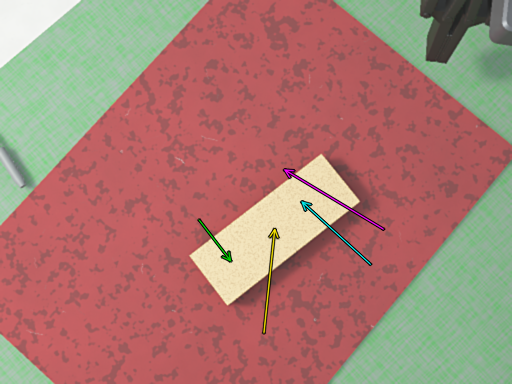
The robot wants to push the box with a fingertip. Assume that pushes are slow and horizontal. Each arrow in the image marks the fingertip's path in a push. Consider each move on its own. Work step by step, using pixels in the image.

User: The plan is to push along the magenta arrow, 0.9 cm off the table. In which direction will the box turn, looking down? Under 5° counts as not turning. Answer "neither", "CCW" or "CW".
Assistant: Center of mass: (274, 229)
Path: (383, 229) to (285, 170)
Looking along the push, its line passes 4.5 cm right of the center of mass.
Pushing on the right turns it counterclockwise.
Answer: CCW

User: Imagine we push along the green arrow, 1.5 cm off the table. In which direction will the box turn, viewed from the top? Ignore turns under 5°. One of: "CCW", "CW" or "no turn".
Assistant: Center of mass: (274, 229)
Path: (199, 220) to (230, 260)
Looking along the push, its line passes 4.2 cm right of the center of mass.
Pushing on the right turns it counterclockwise.
Answer: CCW

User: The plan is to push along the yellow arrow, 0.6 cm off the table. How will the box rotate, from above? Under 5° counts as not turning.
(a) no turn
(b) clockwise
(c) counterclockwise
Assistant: Center of mass: (274, 229)
Path: (263, 332) to (274, 229)
The line of the push goes through the center of mass.
The fingertip meets that side 44° from head-on, so it slides along it, and the force ends up left of the center of mass.
That turns it clockwise.
Answer: b
